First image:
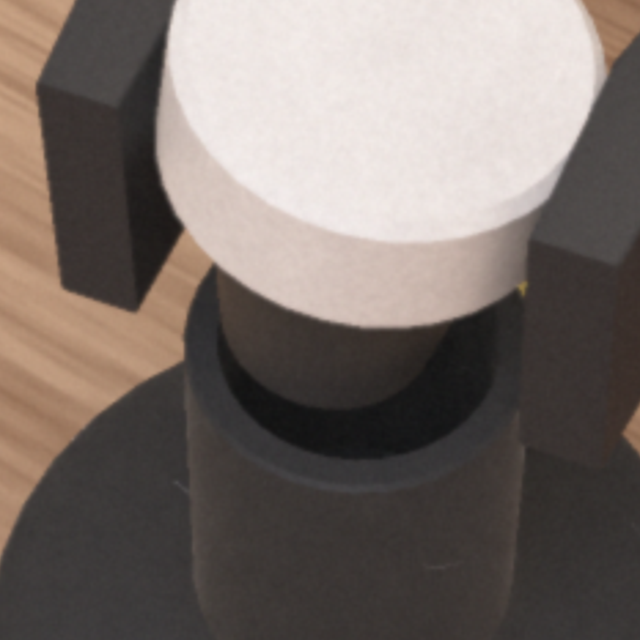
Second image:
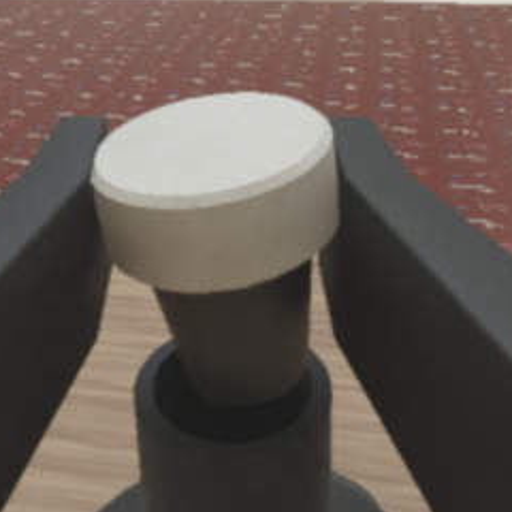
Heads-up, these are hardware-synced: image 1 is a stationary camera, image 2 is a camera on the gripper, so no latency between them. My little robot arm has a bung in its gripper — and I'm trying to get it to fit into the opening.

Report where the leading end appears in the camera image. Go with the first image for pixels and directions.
(329, 314)
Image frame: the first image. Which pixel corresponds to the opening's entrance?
(359, 338)
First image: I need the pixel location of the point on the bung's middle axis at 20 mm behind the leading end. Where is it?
(365, 160)
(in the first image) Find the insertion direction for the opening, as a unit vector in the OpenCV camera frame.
[-0.01, 0.67, 0.74]
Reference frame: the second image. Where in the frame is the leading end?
(247, 360)
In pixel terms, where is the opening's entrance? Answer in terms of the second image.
(232, 382)
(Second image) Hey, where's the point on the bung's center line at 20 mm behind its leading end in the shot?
(224, 231)
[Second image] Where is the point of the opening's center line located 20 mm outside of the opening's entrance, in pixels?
(227, 251)
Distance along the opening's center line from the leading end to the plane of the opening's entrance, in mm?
2.8 mm
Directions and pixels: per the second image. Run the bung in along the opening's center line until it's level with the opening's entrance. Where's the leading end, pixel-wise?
(248, 378)
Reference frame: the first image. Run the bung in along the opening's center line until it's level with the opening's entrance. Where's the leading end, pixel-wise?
(329, 335)
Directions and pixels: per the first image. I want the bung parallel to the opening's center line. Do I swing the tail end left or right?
left
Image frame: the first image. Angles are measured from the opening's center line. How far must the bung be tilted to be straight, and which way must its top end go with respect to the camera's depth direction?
2 degrees, top end away from the camera
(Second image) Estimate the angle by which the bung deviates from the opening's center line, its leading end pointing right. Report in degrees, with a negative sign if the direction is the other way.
7
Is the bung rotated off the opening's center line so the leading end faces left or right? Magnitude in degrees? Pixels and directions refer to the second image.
7° right
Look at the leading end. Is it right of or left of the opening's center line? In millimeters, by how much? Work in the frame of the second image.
2.2 mm right
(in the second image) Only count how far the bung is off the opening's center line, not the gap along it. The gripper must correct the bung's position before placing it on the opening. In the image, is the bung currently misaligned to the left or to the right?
To the right
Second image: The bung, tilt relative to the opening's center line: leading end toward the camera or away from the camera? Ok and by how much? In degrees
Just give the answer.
1° away
